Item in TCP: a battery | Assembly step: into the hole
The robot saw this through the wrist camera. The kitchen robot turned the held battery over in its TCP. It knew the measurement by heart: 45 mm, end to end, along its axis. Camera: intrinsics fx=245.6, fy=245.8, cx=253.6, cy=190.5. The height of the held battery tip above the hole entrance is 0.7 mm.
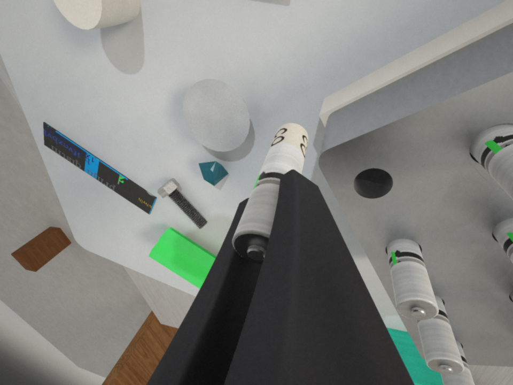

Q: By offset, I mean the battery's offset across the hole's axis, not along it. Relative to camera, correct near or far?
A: Far

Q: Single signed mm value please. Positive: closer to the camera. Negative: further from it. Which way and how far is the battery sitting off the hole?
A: 15

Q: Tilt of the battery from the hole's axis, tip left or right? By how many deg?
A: Left, 2°

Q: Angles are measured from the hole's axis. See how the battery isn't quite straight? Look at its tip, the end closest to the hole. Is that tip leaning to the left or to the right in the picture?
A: Left

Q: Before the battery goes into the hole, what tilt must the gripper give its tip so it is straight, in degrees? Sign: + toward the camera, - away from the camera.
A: -7°

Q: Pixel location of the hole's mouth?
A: [372, 184]

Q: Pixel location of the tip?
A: [291, 137]

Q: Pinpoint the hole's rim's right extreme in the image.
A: [392, 185]

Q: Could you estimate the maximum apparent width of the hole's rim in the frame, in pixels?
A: 39 px

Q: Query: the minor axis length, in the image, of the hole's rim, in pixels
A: 30 px

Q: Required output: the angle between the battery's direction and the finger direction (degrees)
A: 17°

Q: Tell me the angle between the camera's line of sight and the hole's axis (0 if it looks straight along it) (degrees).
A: 32°

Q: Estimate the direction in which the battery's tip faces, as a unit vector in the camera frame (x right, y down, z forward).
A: [0.26, -0.64, 0.72]

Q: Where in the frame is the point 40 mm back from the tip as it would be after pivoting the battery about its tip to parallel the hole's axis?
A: [253, 216]

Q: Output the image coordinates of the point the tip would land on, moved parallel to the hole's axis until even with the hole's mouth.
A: [292, 137]
